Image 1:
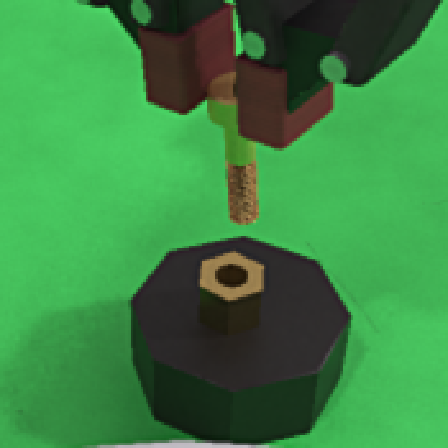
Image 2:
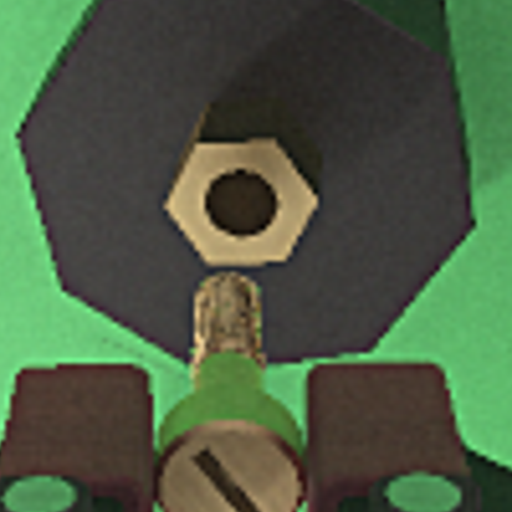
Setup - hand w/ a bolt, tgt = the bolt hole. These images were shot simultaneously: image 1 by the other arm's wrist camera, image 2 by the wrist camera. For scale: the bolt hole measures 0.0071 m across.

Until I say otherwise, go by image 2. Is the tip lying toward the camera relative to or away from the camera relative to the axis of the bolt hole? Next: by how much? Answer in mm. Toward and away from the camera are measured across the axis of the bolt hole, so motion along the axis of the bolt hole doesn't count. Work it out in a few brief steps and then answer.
Image 2: tip at [227, 300], bolt hole at [241, 203]
Image 1: tip at [243, 216], bolt hole at [231, 275]
Let g be the gap along the axis, d the offset away from image 2's camera, and s the offset to the right in image 2
s ≈ 0.4 mm
In image 2 it looks 8.7 mm out along the axis: 0.43 g + 0.9 d = 8.7
In image 1 it looks 11.9 mm out along the axis: 0.73 g + 0.48 d + 0.48 s = 11.9
Solving: g = 14.1 mm, d = 2.9 mm
Answer: 2.9 mm away
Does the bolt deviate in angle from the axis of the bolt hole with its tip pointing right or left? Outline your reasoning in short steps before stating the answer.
Tip at [227, 300]
30 mm back along its center line: [229, 488]
If it were straight, that would be at [191, 493]
The difference has a component of 36.5 px right
At about 13.52 px/mm, that's 36.5 / 13.52 = 2.7 mm
Its back end leans asin(2.7 / 30) = 5° that way, so its tip points left
Answer: left
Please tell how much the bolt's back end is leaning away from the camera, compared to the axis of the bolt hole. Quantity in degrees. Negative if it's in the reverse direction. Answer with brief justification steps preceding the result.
If it were straight, the bolt would be seen about 29° from end-on
It's seen about 28° from end-on
Its back end leans 29 - 28 = 1° toward the camera, so its tip points away from the camera
Answer: -1
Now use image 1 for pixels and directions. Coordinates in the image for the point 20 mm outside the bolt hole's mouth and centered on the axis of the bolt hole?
[235, 201]
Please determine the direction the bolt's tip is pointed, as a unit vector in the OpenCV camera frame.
[0.12, 0.76, 0.64]
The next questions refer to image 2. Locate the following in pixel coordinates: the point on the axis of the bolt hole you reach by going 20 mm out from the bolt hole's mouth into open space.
[222, 303]
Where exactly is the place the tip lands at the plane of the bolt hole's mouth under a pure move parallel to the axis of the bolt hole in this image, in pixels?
[240, 230]
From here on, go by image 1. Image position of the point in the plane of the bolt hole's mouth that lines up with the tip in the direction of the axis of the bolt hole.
[240, 268]
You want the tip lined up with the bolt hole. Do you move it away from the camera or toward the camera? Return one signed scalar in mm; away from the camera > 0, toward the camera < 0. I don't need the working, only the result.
-2.3
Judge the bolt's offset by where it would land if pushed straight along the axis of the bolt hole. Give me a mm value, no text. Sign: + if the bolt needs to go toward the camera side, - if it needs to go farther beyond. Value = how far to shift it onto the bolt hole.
2.3
